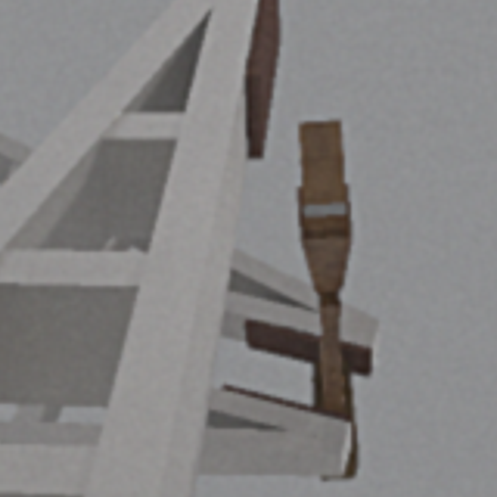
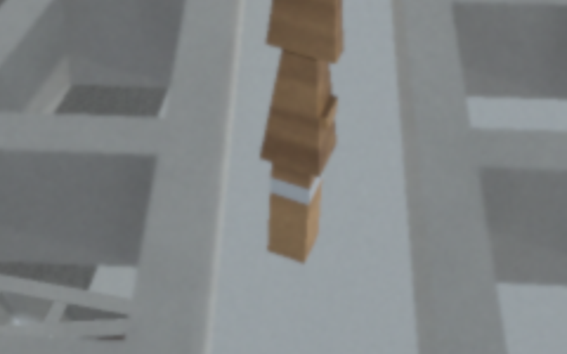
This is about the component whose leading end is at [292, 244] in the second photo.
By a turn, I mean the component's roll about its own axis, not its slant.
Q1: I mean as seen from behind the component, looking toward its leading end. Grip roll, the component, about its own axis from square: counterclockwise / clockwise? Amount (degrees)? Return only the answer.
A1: clockwise, 19°

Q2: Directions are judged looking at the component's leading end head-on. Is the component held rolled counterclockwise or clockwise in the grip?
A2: counterclockwise

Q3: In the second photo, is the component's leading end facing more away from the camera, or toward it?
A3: away
